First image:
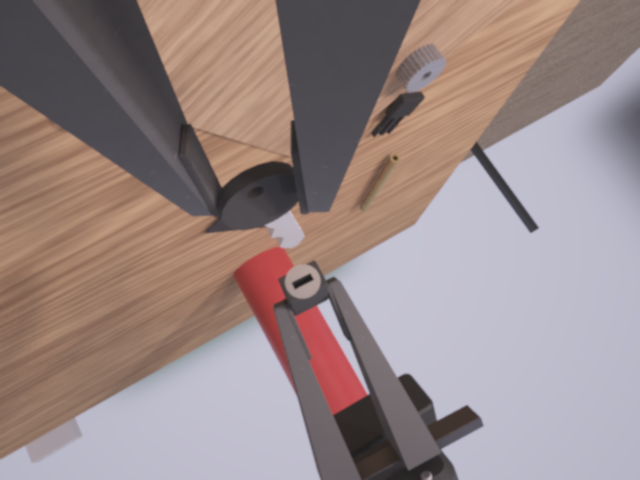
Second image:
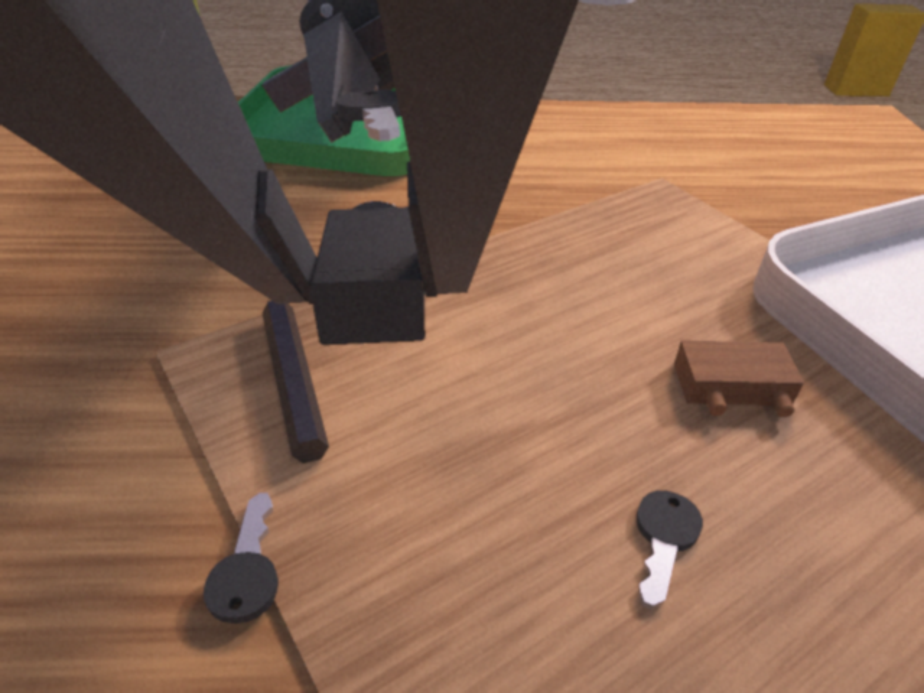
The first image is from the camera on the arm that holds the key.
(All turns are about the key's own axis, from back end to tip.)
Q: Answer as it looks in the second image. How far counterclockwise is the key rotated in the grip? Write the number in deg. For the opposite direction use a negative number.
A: -25.8
